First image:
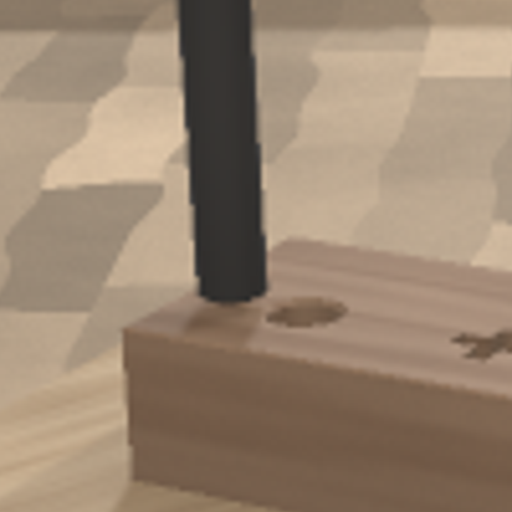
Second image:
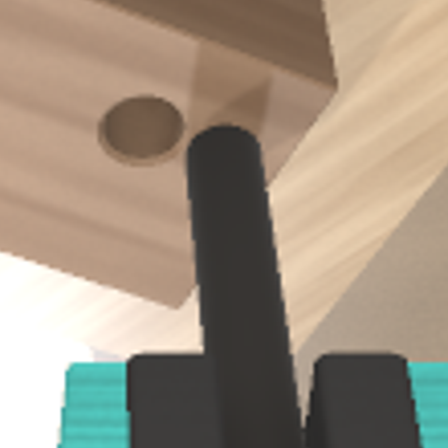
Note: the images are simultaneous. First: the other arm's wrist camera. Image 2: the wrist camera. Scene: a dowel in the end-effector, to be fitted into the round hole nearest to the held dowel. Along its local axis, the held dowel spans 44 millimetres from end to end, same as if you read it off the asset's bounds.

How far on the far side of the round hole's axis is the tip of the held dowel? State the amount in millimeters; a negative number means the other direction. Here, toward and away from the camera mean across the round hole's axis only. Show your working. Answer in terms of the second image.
The second image: tip at (223, 155), round hole at (144, 131)
The first image: tip at (232, 290), round hole at (303, 311)
Let g be the gap along the axis, d the offset away from the second image's camera, and s the offset to the right in the second image
s ≈ 7.4 mm
In the second image it looks 2.8 mm out along the axis: 0.65 g + 0.76 d - 0.02 s = 2.8
In the first image it looks 2.6 mm out along the axis: 0.94 g + 0.33 d + 0.01 s = 2.6
Solving: g = 1.9 mm, d = 2.3 mm
So: 2.3
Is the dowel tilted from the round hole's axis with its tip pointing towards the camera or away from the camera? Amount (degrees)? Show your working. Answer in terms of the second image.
Tip at (223, 155)
30 mm back along its center line: (250, 375)
If it were straight, that would be at (247, 389)
The difference has a component of 13.2 px towards the camera
At about 7.96 px/mm, that's 13.2 / 7.96 = 1.7 mm
Its rear end leans asin(1.7 / 30) = 3° that way, so its tip points away from the camera
So: 3 degrees away
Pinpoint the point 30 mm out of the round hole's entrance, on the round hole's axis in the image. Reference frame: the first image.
(292, 23)
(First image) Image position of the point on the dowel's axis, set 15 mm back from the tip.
(223, 151)
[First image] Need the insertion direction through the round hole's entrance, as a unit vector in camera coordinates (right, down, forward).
[0.04, 0.88, 0.46]
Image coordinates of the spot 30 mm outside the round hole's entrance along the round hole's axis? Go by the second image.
(157, 361)
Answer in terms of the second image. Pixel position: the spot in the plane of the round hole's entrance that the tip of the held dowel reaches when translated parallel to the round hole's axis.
(221, 143)
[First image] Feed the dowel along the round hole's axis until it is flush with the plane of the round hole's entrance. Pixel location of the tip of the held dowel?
(233, 306)
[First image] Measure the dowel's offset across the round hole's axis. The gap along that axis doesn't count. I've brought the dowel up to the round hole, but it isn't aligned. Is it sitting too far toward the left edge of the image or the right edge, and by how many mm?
The left edge, 7.3 mm
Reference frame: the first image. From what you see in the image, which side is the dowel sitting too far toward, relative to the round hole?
The left
